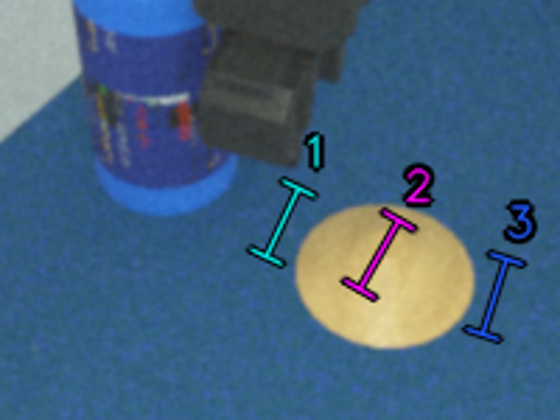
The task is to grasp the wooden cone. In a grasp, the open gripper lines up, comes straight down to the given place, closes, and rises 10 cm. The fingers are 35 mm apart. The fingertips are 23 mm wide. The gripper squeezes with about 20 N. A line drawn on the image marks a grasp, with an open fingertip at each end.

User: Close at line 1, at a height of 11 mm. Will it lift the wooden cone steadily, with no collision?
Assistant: No.
